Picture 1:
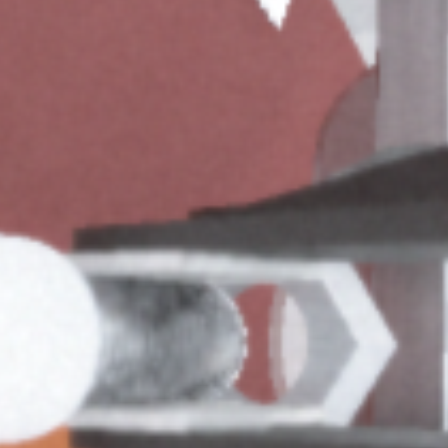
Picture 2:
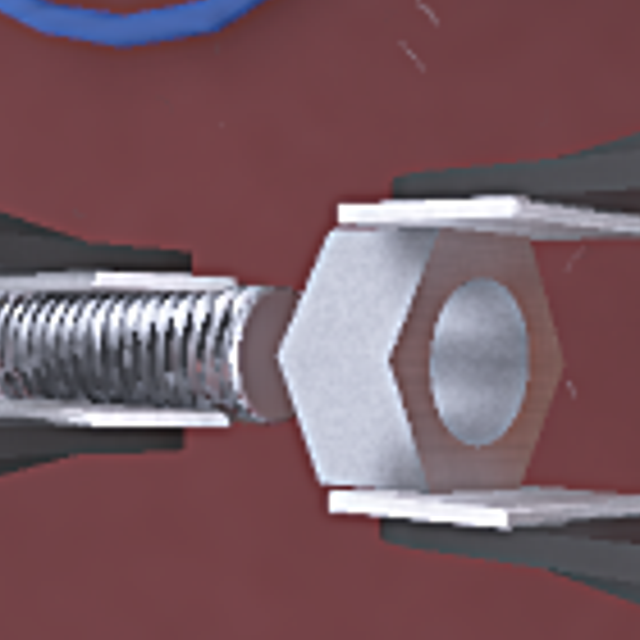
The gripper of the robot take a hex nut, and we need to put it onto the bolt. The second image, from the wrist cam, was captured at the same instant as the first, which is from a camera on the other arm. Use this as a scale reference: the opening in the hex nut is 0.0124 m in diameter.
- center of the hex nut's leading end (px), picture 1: (240, 342)
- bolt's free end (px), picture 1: (183, 342)
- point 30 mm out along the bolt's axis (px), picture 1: (297, 343)
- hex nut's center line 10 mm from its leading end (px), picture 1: (278, 343)
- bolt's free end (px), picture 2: (281, 355)
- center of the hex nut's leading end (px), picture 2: (367, 358)
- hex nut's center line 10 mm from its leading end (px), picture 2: (478, 362)
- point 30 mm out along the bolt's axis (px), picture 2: (616, 367)
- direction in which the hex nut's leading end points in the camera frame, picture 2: [-0.64, -0.04, 0.76]
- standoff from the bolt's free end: 10 mm
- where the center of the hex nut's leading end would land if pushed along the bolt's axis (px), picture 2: (269, 354)
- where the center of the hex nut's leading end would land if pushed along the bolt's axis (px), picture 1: (199, 342)
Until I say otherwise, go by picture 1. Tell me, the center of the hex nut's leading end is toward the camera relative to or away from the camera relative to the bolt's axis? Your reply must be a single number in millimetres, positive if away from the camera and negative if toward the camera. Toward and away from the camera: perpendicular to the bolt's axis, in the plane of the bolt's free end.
-1
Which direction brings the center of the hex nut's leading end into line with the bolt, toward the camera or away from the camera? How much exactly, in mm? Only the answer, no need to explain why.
away, 1 mm
